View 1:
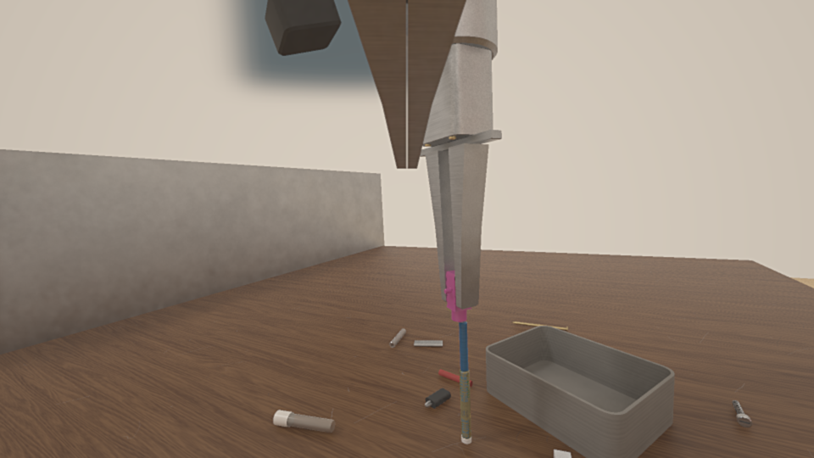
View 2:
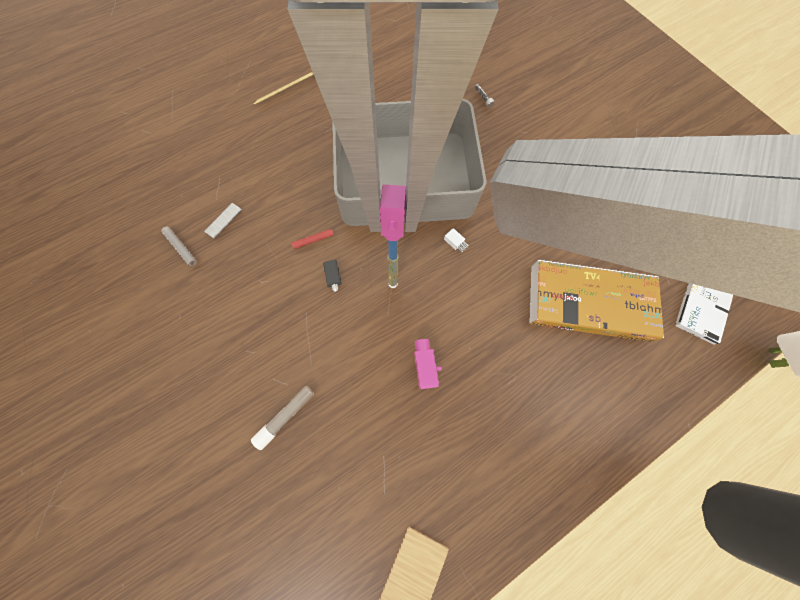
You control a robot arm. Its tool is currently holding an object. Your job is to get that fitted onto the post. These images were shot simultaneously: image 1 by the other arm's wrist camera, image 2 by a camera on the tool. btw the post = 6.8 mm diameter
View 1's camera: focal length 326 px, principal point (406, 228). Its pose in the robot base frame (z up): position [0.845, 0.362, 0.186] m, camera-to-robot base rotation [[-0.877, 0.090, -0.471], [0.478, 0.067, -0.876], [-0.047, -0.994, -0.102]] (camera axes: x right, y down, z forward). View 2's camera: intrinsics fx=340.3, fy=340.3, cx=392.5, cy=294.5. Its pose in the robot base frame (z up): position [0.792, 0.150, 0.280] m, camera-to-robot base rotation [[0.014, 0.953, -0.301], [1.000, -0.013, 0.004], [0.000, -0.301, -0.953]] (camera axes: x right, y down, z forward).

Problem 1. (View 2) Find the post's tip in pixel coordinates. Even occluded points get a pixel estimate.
(393, 229)
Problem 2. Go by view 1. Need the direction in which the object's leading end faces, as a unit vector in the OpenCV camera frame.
[0.03, 0.99, 0.10]
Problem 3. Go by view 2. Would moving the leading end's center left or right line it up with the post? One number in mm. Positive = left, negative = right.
0
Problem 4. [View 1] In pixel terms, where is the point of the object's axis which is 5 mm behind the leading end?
(459, 313)
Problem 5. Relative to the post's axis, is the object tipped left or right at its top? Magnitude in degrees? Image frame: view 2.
0°
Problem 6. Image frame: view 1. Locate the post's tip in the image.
(462, 321)
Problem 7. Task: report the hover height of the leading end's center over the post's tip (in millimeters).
3 mm
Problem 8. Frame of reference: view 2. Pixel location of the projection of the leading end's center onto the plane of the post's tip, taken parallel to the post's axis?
(392, 234)
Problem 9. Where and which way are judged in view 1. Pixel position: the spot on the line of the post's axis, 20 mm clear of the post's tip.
(462, 298)
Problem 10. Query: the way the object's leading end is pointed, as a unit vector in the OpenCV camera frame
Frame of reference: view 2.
[-0.01, 0.31, 0.95]
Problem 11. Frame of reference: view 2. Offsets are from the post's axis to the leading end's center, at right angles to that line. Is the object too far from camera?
No
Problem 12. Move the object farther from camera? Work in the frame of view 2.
Yes
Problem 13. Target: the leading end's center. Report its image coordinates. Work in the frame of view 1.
(459, 319)
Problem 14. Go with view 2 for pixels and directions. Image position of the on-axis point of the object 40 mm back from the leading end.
(393, 196)
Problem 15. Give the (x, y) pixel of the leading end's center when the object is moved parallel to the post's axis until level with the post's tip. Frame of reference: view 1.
(459, 322)
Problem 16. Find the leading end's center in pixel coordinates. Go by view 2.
(392, 232)
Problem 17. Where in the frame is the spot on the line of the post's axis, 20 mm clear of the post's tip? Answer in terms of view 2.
(393, 213)
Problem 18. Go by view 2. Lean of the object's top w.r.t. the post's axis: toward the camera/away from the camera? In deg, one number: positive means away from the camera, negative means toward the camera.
1
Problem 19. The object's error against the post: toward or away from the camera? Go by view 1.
Toward
